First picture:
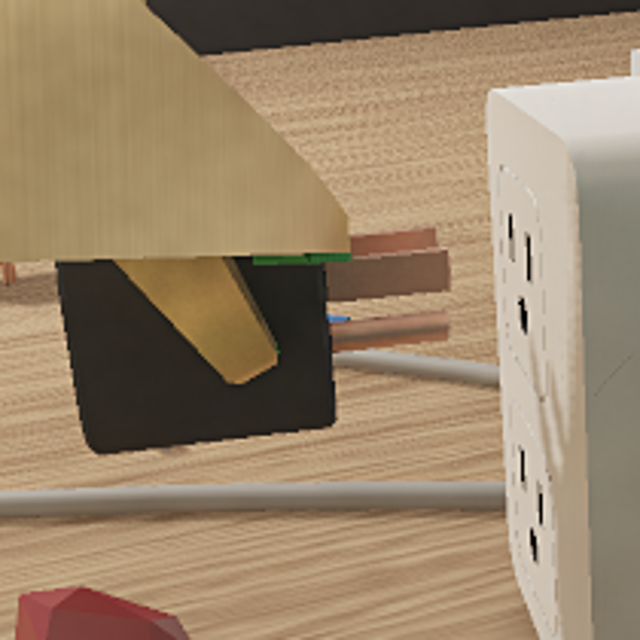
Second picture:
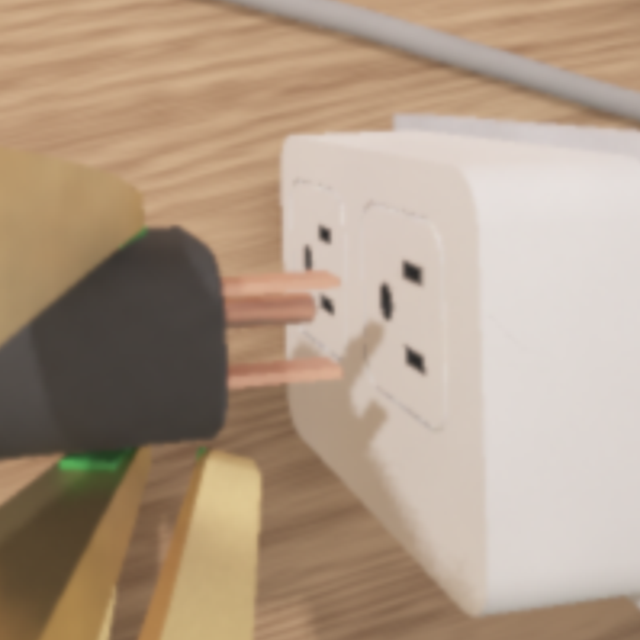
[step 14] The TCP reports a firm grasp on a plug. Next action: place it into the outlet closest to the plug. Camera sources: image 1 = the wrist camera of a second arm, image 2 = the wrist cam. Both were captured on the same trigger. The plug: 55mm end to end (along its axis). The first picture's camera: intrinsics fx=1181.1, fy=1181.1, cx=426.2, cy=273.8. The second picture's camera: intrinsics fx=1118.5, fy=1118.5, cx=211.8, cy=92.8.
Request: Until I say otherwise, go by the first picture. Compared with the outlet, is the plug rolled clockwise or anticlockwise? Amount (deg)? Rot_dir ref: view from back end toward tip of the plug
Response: 0 degrees

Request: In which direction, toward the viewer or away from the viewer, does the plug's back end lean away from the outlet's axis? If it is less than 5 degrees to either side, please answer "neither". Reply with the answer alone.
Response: neither

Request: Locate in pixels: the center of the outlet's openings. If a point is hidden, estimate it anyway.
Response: (521, 279)

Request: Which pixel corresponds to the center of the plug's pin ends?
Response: (446, 288)

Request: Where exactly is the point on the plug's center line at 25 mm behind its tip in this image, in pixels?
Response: (283, 306)

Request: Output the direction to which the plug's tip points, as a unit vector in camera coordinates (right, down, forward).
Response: [0.99, -0.11, 0.11]

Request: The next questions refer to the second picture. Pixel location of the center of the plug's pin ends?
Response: (324, 315)

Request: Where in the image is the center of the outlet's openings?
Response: (400, 309)

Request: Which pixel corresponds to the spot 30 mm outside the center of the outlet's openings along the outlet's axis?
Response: (204, 325)

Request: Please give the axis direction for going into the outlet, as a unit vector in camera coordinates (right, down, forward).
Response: [0.98, -0.03, 0.21]

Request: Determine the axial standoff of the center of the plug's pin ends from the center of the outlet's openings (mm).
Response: 11.8

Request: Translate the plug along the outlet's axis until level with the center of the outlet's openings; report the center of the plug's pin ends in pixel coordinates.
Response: (399, 309)

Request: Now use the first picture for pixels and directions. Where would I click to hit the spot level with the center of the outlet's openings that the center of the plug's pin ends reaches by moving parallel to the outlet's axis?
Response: (521, 280)
